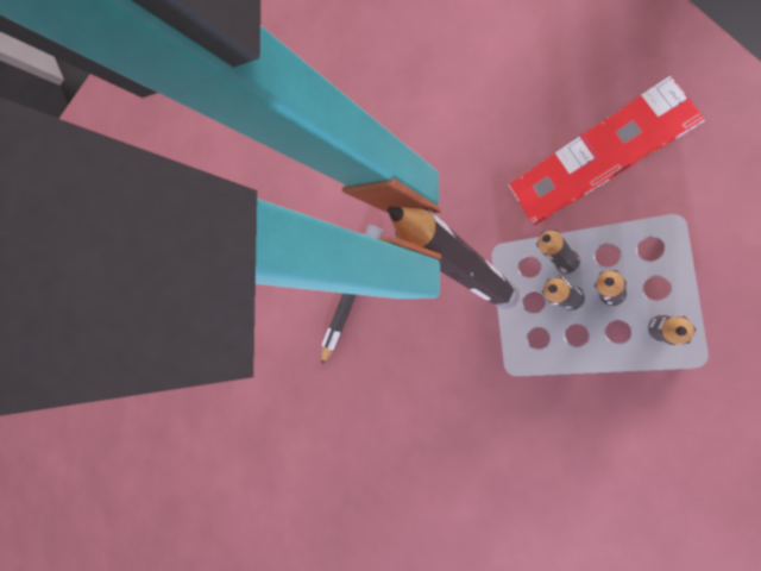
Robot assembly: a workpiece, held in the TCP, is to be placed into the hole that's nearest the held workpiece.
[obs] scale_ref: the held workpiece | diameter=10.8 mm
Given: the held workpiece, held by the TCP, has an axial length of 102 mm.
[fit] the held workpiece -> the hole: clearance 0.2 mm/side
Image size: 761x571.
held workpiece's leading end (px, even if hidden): [506, 296]
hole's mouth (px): [533, 302]
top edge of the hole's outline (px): [533, 291]
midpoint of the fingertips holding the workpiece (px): [418, 235]
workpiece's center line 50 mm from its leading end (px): [468, 267]

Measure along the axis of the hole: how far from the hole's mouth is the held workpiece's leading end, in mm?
Unclear when looking along the axis: about 58 to 84 mm. A side view would settle it.
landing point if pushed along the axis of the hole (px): [533, 302]

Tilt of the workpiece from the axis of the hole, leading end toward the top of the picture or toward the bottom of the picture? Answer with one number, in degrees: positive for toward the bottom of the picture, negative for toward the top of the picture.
6.9

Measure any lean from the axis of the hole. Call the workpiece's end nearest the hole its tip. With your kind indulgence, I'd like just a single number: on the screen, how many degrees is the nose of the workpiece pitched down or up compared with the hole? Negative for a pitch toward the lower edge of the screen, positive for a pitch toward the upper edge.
-6.9°
